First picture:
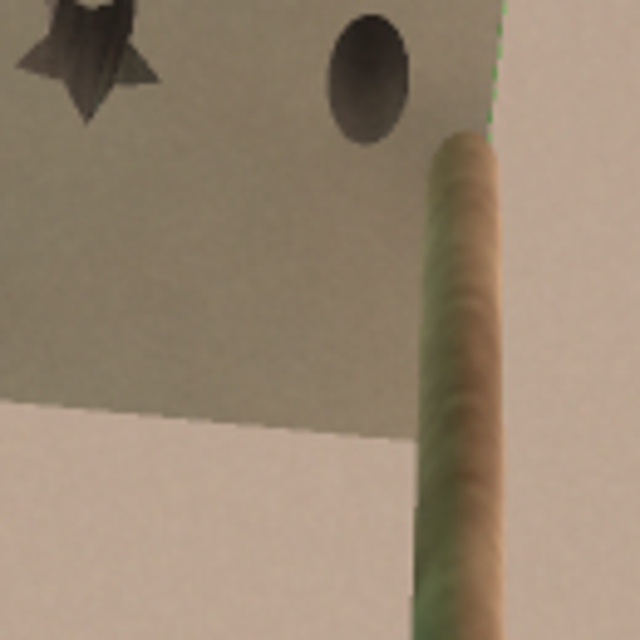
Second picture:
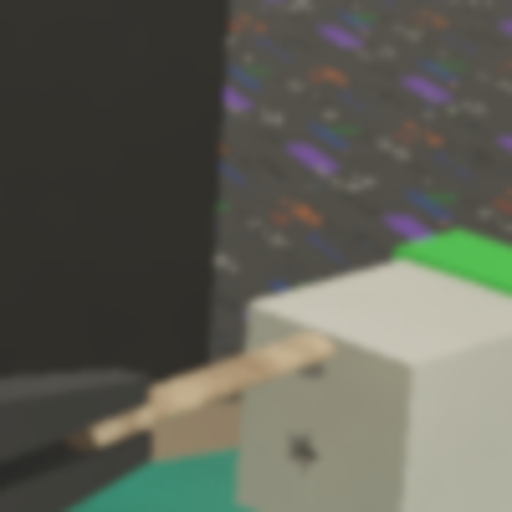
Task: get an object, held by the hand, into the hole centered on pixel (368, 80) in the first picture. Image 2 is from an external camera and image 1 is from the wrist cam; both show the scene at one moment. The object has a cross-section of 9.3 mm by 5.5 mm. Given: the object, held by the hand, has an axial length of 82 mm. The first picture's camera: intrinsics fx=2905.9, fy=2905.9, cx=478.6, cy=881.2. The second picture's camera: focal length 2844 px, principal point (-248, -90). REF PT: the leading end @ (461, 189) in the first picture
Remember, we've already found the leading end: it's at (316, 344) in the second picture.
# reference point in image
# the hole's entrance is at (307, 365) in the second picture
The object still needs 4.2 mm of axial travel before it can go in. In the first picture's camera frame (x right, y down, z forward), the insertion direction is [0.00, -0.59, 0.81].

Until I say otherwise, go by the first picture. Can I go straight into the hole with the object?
Not yet. Swing the object's tail end 7 degrees nearer to the camera, pivoting on its leading end. Move the object 7 mm to the left and 6 mm nearer to the camera. Then push it straight in.
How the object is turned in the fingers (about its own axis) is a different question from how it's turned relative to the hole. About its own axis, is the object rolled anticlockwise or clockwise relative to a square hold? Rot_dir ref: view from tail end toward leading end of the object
Clockwise
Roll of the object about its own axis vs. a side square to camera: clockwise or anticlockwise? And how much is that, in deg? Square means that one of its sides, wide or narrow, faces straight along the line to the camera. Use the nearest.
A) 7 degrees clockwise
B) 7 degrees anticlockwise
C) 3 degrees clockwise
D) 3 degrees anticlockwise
A
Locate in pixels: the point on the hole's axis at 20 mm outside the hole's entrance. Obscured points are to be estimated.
(357, 189)
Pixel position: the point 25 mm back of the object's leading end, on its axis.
(460, 380)
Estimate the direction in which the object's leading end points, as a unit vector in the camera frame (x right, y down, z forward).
[0.00, -0.68, 0.74]
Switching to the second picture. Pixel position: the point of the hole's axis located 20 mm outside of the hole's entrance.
(245, 384)
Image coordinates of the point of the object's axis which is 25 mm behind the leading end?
(248, 370)
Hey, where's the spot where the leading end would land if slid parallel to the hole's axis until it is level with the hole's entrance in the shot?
(329, 341)
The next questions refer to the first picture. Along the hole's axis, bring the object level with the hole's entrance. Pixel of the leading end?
(462, 166)
